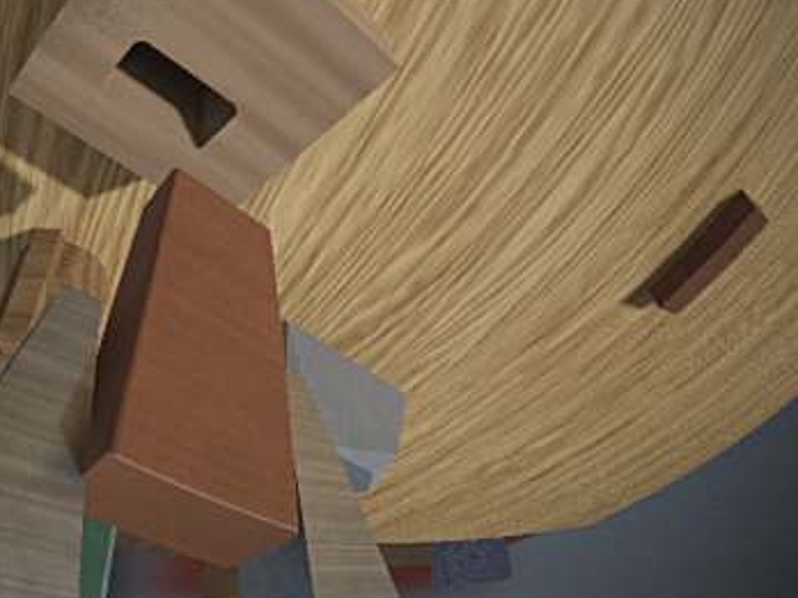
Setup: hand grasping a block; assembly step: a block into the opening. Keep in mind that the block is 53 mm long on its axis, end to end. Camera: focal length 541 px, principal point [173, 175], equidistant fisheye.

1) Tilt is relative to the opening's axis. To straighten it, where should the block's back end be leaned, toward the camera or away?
It should be leaned away from the camera.
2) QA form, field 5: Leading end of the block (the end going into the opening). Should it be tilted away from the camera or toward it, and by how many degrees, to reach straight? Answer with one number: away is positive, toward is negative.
-16°
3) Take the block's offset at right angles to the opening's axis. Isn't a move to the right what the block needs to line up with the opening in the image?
No
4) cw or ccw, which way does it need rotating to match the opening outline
cw
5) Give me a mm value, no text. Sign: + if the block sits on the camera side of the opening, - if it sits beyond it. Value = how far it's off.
-12.9
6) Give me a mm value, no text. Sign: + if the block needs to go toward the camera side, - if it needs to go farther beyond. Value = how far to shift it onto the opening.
12.9
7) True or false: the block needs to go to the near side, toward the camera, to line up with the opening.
True
